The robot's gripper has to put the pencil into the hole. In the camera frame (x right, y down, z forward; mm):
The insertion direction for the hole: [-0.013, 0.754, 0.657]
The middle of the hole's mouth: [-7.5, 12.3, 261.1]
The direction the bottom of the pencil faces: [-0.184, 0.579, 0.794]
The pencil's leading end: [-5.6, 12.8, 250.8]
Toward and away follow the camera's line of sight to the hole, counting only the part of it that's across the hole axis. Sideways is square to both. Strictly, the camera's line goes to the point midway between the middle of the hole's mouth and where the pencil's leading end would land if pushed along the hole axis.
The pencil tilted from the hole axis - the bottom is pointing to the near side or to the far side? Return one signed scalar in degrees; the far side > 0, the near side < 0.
13

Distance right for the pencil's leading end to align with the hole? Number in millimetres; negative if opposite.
-1.6

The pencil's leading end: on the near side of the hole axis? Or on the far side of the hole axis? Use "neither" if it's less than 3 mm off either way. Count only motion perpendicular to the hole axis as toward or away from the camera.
near side

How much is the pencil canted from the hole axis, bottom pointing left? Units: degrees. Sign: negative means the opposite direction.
10
